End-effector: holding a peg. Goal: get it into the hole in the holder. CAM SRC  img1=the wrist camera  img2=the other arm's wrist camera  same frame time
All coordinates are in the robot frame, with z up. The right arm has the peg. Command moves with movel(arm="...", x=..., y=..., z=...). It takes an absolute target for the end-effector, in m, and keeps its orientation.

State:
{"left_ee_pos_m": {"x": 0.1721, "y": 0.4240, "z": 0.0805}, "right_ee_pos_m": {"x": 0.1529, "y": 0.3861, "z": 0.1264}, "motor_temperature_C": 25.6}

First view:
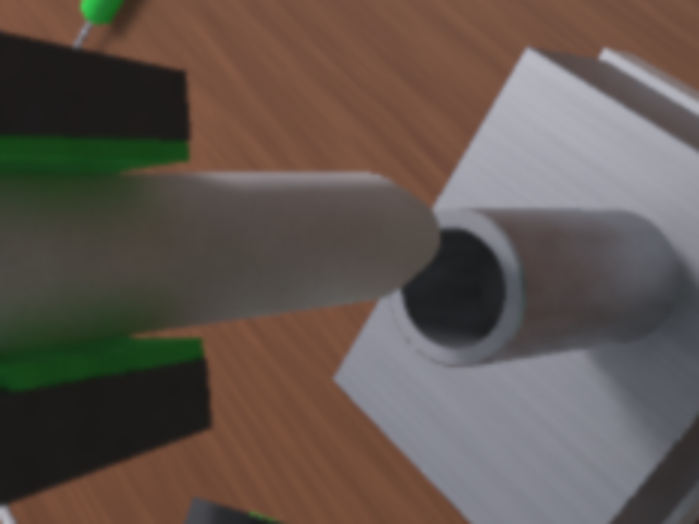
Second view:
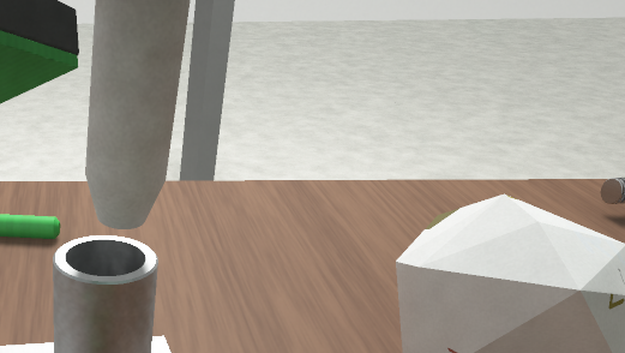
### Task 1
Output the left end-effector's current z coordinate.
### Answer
0.0805 m
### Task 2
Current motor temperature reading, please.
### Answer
25.6 C
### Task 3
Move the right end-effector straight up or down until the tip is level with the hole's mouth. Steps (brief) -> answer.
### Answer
Now at {"x": 0.1529, "y": 0.3861, "z": 0.1264}
Move by {"x": 0.0000, "y": 0.0000, "z": -0.0051}
x: 0.1529 + 0.0000 = 0.1529
y: 0.3861 + 0.0000 = 0.3861
z: 0.1264 - 0.0051 = 0.1213
Final answer: movel(arm="right", x=0.1529, y=0.3861, z=0.1213)
